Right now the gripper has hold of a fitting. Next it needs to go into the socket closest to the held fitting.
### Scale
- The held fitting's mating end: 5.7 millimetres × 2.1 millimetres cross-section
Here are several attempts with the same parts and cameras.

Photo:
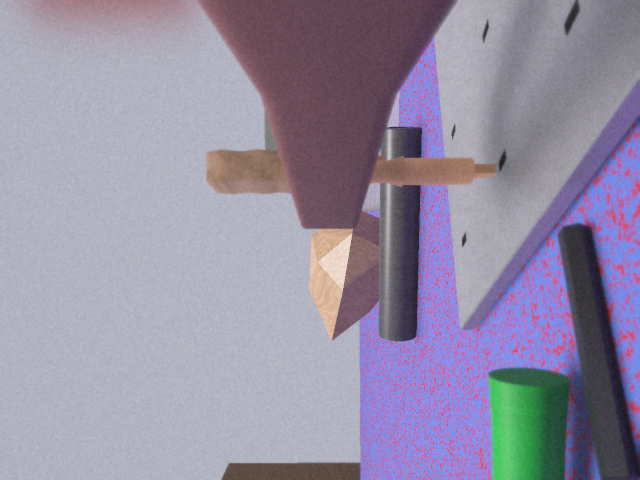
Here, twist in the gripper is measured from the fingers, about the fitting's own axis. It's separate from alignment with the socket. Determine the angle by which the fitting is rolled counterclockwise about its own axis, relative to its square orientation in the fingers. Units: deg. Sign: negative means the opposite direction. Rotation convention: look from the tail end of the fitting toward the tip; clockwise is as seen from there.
-17

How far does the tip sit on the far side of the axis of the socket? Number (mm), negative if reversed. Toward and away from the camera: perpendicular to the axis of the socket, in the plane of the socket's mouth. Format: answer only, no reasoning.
-1.3

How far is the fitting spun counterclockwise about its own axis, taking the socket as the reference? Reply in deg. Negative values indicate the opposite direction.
-17

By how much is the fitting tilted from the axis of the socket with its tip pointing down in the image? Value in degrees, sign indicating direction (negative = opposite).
0

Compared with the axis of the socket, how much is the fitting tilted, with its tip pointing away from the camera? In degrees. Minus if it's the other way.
0

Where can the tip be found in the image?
(493, 170)

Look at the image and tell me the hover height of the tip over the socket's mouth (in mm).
2.4 mm

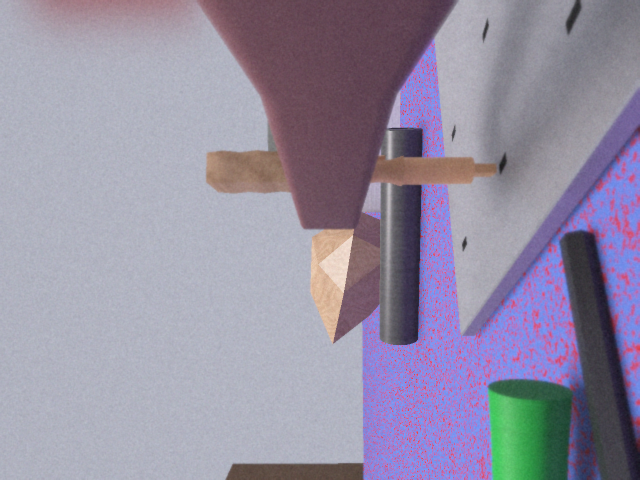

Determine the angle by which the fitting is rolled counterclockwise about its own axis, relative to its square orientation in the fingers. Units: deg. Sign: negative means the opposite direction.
-19

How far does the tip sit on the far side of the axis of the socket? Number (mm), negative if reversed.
2.7

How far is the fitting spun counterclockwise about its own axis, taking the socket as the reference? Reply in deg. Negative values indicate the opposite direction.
-19

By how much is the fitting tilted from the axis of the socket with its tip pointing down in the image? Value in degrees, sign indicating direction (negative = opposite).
0

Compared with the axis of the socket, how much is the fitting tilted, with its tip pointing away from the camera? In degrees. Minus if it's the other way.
0

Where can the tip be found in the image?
(493, 170)

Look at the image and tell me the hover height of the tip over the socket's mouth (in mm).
1.3 mm

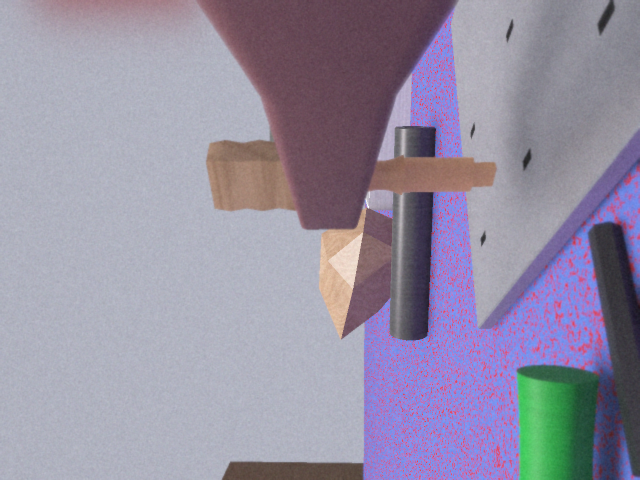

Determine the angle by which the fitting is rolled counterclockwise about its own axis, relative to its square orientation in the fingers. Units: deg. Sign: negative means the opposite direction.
19

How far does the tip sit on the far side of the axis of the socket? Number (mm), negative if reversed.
-2.6

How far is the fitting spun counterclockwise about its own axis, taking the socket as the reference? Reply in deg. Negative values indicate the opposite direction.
19

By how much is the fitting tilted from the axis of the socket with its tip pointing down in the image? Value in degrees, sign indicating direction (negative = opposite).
-1

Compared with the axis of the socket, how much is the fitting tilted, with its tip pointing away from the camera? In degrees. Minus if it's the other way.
0

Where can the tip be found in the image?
(493, 174)

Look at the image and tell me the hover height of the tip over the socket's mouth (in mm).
8.2 mm
